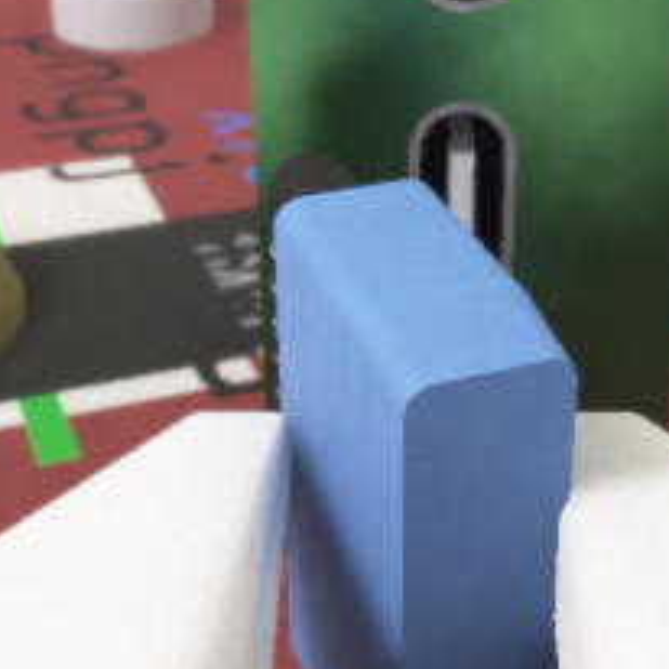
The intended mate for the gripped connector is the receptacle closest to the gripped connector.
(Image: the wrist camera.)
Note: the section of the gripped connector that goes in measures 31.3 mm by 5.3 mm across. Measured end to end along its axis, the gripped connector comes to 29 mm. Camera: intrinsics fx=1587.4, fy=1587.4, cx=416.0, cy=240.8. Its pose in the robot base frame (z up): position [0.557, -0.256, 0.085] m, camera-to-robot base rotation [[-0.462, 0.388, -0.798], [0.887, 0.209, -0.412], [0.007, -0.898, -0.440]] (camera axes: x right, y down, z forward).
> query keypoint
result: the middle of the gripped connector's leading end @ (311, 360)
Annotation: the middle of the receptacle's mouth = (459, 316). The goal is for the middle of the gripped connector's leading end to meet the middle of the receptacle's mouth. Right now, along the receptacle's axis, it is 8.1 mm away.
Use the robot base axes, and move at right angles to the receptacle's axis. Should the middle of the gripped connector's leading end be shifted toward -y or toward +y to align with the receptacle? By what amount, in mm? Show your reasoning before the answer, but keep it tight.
Move to the right ≈ 10.3 mm, along [-0.46, 0.89, -0.03]
Move away from the viewer ≈ 0.7 mm, along [0.01, -0.03, -1.00]
y: 10.3 × 0.89 + 0.7 × -0.03 = 9.1 mm
So: +y, 9.1 mm
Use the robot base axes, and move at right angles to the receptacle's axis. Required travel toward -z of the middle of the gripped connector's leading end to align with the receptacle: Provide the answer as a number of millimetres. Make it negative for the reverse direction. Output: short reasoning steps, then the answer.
Move to the right ≈ 10.3 mm, along [-0.46, 0.89, -0.03]
Move away from the viewer ≈ 0.7 mm, along [0.01, -0.03, -1.00]
z: 10.3 × -0.03 + 0.7 × -1.0 = -1.0 mm
So: 1.0
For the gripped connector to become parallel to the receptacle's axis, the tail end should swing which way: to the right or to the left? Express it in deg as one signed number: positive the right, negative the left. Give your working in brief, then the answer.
Leading end at (311, 360)
20 mm back along its center line: (421, 533)
If it were straight, that would be at (290, 540)
The difference has a component of 131.0 px to the right
At about 17.55 px/mm, that's 131.0 / 17.55 = 7.5 mm
Its tail end leans asin(7.5 / 20) = 22° that way, so its leading end points to the left
So: -22
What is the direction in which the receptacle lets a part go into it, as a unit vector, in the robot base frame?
[-0.89, -0.46, 0.00]
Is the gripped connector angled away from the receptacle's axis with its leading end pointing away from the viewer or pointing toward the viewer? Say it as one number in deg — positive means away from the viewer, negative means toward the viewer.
-1
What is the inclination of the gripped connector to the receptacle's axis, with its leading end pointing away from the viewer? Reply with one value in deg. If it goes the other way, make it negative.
-1
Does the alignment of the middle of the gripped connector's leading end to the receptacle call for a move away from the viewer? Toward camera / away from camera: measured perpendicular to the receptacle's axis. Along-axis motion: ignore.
yes
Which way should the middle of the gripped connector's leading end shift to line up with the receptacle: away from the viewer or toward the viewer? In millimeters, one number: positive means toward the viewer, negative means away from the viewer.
-0.7
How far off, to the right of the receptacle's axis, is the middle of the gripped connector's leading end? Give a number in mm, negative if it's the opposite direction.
-10.3
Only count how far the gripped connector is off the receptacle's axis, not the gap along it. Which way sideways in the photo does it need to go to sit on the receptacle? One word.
right
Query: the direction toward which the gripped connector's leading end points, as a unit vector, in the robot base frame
[-0.65, -0.76, 0.03]
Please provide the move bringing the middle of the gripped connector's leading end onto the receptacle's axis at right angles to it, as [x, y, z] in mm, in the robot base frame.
[-4.7, 9.1, -1.0]
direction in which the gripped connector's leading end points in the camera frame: [-0.37, -0.44, 0.82]
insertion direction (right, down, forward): [0.00, -0.44, 0.90]
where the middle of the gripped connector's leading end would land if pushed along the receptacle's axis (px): (317, 303)
